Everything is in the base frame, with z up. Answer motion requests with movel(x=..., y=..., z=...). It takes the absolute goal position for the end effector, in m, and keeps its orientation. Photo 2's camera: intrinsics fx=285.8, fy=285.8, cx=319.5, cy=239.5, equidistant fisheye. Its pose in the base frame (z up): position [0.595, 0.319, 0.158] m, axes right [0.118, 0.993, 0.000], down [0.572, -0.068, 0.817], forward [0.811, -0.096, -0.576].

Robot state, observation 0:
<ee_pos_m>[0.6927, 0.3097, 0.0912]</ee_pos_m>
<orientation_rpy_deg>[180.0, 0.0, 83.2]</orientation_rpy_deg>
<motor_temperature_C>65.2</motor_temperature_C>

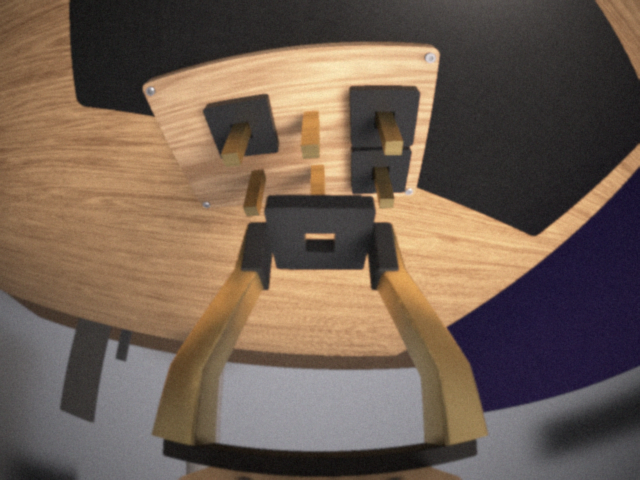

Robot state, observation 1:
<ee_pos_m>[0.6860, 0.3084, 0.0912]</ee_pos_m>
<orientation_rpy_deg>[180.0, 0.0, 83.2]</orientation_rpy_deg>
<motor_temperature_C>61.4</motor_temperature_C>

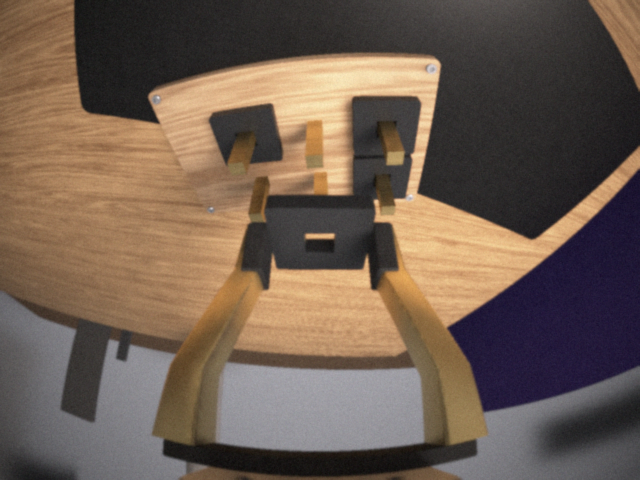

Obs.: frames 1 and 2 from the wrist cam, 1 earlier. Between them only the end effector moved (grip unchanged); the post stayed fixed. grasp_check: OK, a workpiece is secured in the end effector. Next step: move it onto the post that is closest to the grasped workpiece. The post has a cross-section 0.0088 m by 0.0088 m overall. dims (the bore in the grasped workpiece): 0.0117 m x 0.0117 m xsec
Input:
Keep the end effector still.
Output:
movel(x=0.6860, y=0.3084, z=0.0912)
